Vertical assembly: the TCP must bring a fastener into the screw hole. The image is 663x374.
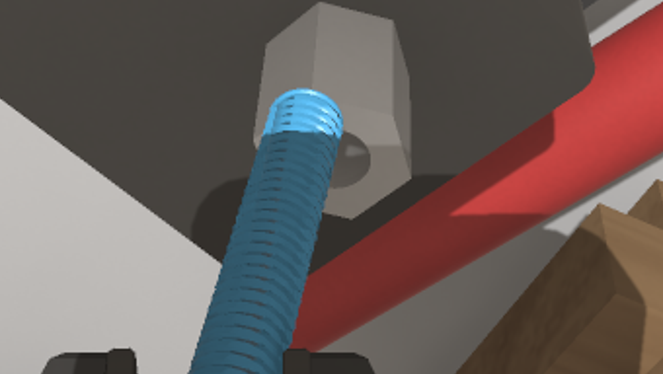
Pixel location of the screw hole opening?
[332, 159]
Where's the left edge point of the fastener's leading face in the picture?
[271, 111]
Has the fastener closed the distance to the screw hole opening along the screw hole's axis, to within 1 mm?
yes
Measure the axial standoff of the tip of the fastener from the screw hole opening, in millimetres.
0.5
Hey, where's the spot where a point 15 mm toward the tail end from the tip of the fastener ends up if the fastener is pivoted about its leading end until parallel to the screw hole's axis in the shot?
[295, 248]
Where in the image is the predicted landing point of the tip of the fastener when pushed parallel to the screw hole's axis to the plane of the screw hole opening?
[307, 113]
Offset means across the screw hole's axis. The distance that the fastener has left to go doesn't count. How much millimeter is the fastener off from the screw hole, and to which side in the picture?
2.3 mm to the left
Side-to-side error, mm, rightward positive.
-2.3 mm
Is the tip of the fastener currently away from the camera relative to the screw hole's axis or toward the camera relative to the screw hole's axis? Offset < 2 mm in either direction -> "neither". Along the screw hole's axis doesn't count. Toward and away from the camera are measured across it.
toward
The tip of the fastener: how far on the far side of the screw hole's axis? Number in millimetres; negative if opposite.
-4.6
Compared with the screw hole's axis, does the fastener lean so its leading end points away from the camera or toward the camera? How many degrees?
0 degrees
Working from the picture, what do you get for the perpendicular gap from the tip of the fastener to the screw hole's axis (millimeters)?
5.1
